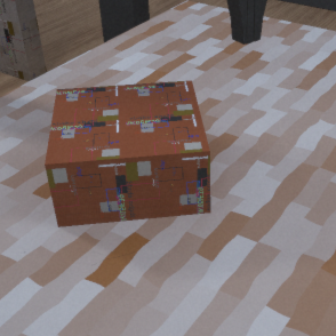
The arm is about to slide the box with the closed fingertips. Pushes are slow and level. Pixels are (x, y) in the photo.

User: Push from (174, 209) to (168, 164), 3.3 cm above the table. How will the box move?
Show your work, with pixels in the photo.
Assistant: In the photo, it goes mostly up.
The center of mass is at (130, 148).
The push's line passes right of the center of mass.
Pushing up, right of the center of mass, turns it counterclockwise.
Answer: It slides, and turns counterclockwise by about 20° (seen from above).
